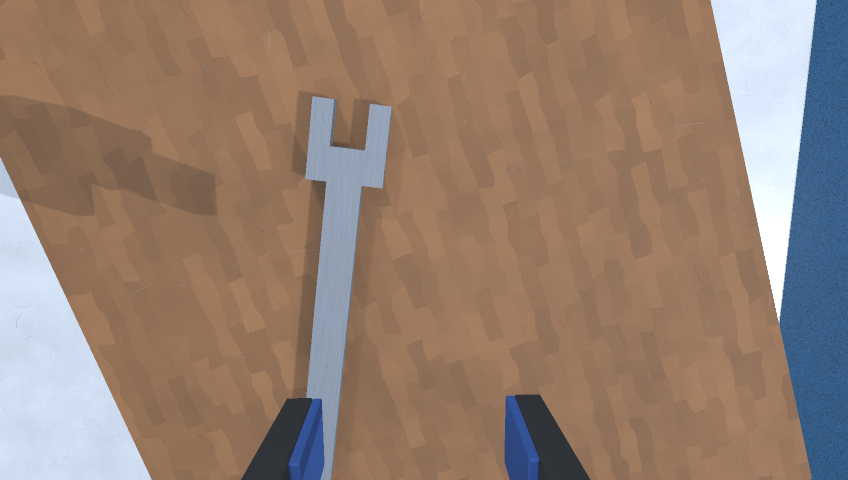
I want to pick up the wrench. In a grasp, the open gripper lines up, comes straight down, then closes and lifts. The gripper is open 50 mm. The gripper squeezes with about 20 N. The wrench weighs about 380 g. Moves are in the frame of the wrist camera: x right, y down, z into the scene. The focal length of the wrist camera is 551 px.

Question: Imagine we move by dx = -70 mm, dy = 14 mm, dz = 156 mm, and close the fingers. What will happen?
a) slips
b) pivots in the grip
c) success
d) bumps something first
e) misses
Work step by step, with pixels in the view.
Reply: Open fingertips: (248, 359) and (338, 357)
Their height above the table: 6 mm
Way in: a finger hits the wrench at (339, 377).
Answer: d

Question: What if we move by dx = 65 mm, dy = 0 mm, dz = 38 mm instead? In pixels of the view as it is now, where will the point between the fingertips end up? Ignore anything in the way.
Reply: (604, 391)

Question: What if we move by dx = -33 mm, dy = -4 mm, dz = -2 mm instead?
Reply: (292, 415)
